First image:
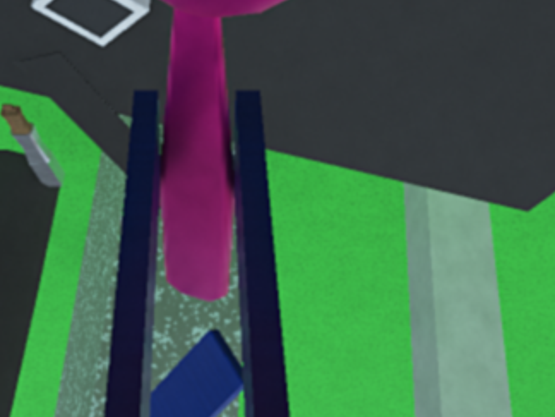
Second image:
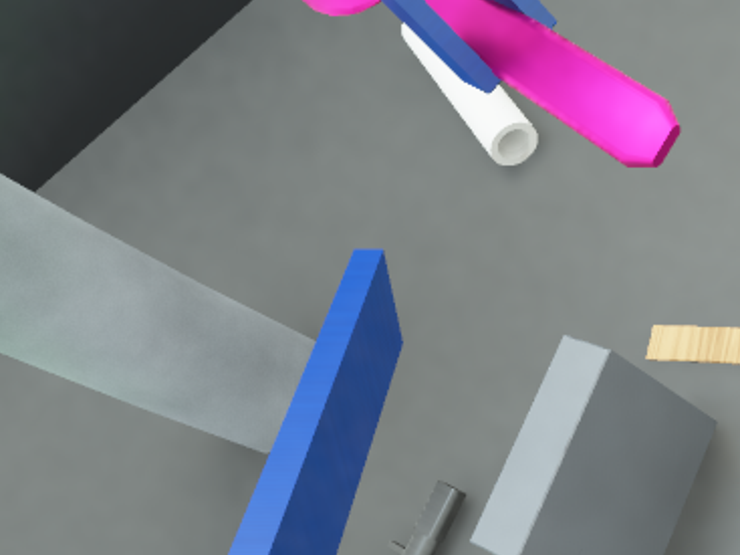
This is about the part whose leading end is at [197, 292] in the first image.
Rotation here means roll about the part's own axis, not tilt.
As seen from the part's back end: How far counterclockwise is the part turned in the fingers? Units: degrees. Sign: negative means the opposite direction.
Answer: -17
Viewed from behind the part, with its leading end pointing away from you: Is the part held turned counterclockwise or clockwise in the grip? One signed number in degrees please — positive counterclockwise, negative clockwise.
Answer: -17
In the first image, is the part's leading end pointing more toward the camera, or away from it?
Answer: Away
